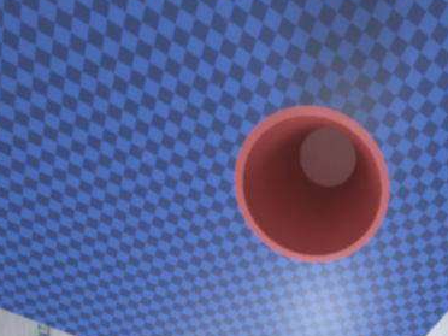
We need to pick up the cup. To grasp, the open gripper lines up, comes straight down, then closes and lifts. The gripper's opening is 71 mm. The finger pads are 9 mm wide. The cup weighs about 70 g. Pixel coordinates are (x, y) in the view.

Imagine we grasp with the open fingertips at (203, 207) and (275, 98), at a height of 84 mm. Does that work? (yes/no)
no
